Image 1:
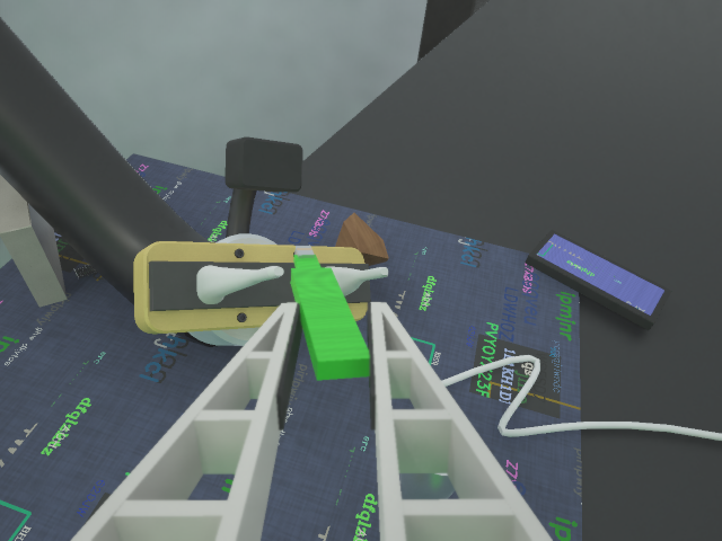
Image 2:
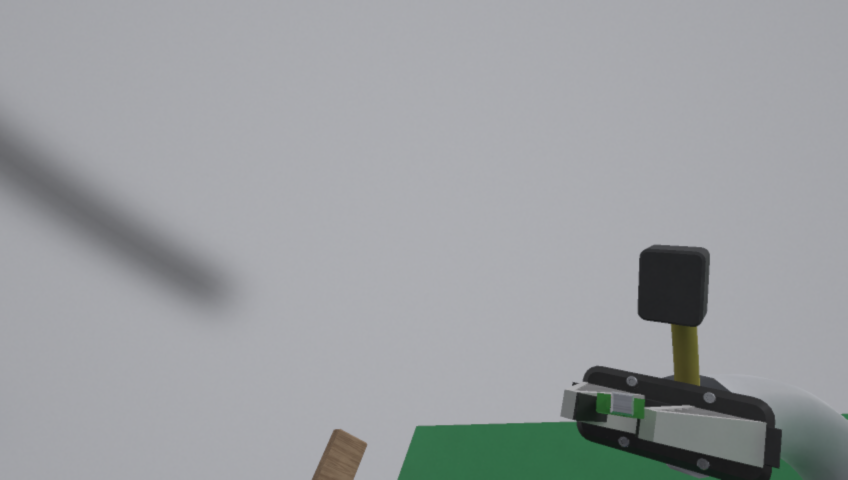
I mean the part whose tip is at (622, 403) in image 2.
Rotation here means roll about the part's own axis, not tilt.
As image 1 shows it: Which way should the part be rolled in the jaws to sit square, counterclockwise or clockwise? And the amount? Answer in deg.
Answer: Counterclockwise, 5°

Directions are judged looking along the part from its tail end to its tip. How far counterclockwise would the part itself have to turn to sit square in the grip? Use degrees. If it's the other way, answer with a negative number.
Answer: +5
